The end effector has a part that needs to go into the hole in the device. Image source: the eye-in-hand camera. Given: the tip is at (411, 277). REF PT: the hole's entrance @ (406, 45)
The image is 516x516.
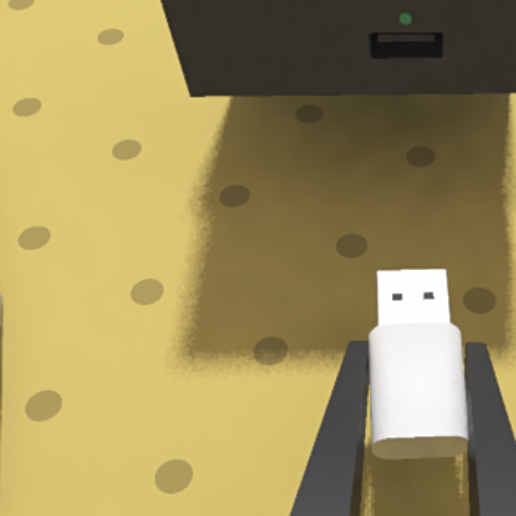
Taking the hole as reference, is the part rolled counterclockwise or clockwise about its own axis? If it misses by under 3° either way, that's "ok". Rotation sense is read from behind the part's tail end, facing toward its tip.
ok
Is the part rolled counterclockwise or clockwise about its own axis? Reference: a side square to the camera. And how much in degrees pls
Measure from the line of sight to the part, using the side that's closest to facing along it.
2° clockwise
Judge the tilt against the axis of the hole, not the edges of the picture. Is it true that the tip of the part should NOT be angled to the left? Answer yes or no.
yes
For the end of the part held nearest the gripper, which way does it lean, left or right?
right
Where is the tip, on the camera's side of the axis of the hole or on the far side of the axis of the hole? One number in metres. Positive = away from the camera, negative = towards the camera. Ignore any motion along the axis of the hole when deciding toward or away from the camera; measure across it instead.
0.0231
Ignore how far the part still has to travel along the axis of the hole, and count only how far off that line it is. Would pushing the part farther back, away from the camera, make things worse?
Yes
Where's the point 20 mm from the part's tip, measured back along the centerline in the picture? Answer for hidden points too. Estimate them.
(416, 376)
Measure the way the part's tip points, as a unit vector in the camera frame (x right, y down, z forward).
[-0.06, -0.86, 0.51]
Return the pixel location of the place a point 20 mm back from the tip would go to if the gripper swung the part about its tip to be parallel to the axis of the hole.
(412, 375)
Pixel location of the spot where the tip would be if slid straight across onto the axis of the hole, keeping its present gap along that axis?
(406, 180)
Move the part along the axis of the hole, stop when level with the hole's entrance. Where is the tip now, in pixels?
(410, 148)
